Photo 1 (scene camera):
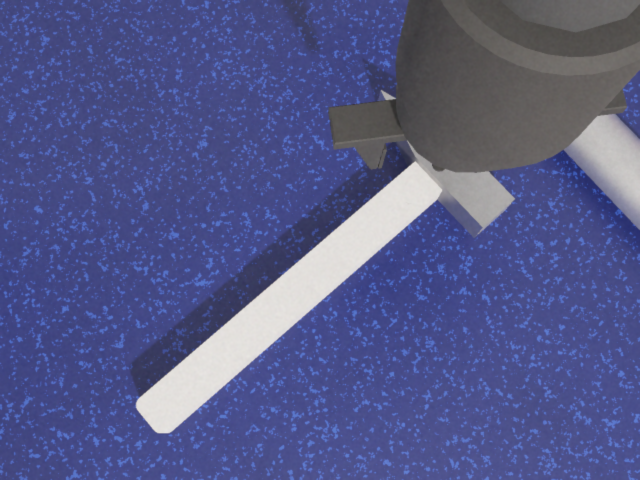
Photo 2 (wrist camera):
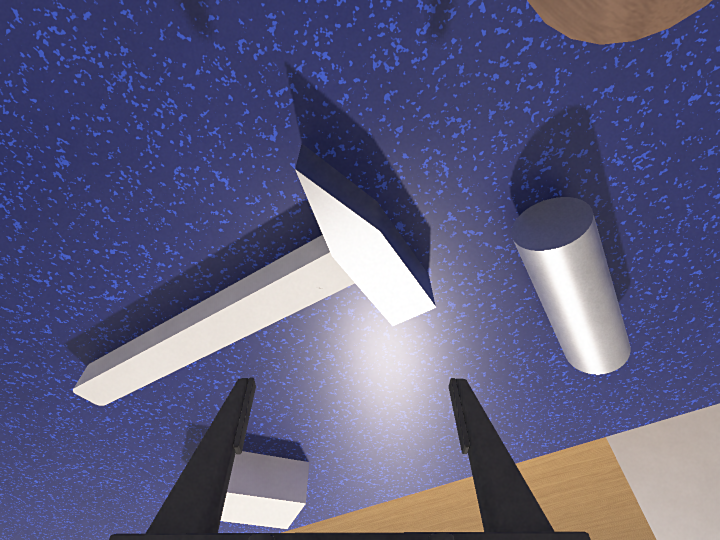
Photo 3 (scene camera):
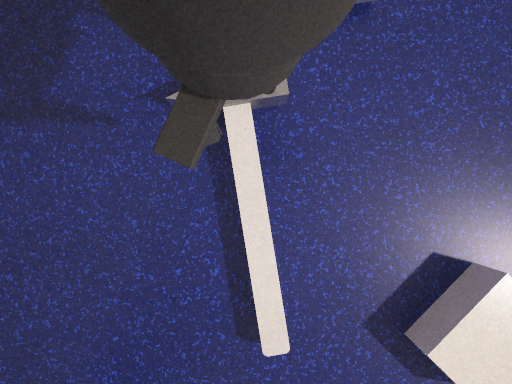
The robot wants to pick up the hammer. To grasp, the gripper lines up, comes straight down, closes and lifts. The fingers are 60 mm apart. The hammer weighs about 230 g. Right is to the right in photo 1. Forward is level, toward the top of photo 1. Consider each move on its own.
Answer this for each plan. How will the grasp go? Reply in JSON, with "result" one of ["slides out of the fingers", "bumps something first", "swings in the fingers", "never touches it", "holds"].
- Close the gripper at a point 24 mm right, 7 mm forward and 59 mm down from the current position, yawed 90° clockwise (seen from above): {"result": "slides out of the fingers"}
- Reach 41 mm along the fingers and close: {"result": "never touches it"}
